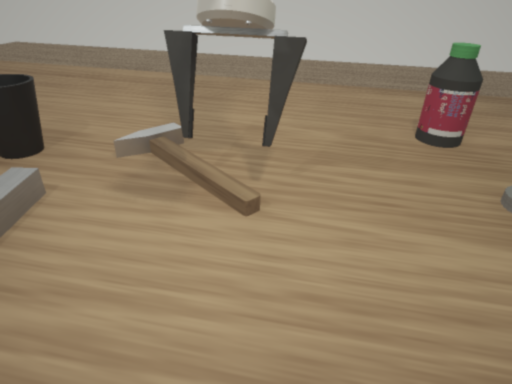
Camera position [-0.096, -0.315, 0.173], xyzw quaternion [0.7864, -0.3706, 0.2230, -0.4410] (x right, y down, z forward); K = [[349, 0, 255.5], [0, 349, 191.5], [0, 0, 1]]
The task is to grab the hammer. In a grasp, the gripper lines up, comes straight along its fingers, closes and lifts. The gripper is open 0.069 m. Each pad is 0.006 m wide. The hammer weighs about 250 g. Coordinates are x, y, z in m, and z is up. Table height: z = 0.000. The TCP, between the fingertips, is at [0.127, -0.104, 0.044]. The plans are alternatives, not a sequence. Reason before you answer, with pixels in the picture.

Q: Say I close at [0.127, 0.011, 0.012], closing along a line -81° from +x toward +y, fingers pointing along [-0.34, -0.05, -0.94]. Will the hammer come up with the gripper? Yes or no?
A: Open fingertips: [132, 136] and [176, 148]
Their height above the table: 0.012 m
Way in: a finger hits the hammer at [178, 145].
Answer: No

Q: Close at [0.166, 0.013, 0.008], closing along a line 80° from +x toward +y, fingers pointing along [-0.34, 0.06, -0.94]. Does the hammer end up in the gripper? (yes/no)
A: Open fingertips: [165, 128] and [194, 144]
Their height above the table: 0.008 m
Way in: clear.
The fingers overlap it by 0.012 m from their tips.
Width at the pads: 0.020 m
Once gripped, the pads press on it head-on.
Weight: about 250 g
Center of mass: [159, 142]
The pads can hold that.
Answer: yes

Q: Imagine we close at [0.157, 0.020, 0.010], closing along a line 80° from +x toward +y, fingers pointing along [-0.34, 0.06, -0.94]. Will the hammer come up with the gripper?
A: Open fingertips: [156, 126] and [184, 143]
Their height above the table: 0.010 m
Way in: clear.
The fingers overlap it by 0.012 m from their tips.
Width at the pads: 0.020 m
Once gripped, the pads press on it head-on.
Weight: about 250 g
Center of mass: [159, 142]
The pads can hold that.
Answer: Yes
